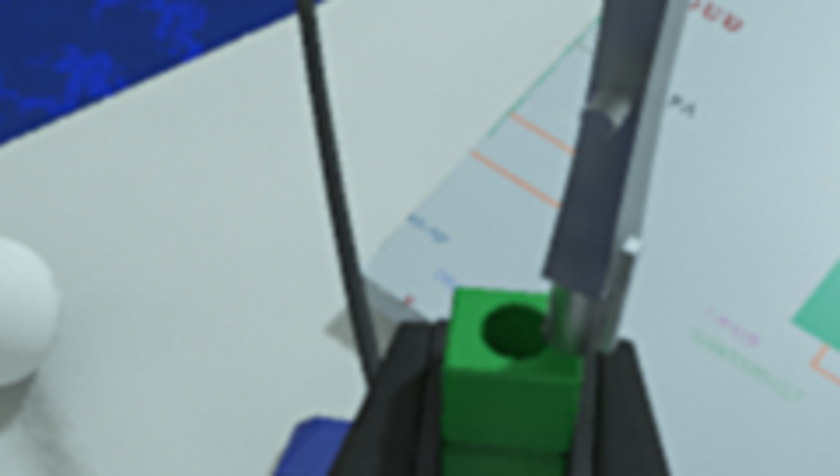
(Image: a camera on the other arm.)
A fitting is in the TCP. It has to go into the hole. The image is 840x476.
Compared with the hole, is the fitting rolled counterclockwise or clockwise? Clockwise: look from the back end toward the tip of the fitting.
Clockwise

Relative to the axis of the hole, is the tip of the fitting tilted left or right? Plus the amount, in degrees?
3° left

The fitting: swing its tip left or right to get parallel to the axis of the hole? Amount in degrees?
3° right
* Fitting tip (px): x=574, y=333
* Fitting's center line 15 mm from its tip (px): x=605, y=194
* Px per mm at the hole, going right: 12.9
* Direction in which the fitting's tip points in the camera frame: [-0.01, 0.60, 0.80]

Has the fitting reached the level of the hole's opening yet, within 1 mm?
Yes
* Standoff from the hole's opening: 0.8 mm
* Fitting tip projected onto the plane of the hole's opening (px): x=573, y=339
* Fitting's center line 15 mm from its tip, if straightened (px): x=594, y=193
